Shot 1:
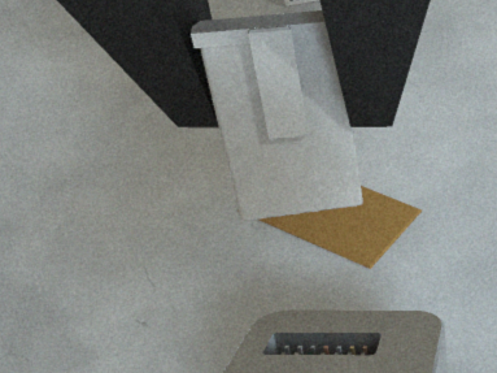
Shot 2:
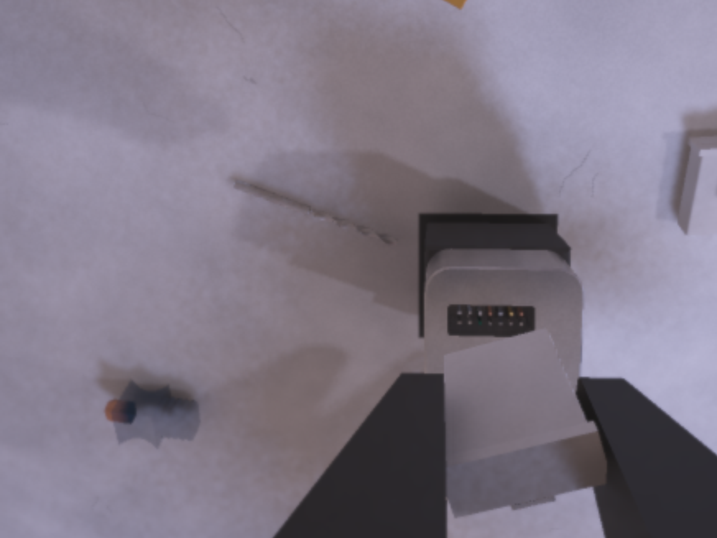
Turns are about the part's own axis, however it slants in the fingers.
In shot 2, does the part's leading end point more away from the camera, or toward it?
Away
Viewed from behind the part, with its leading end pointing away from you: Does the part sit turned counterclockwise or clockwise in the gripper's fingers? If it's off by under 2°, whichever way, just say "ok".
Counterclockwise
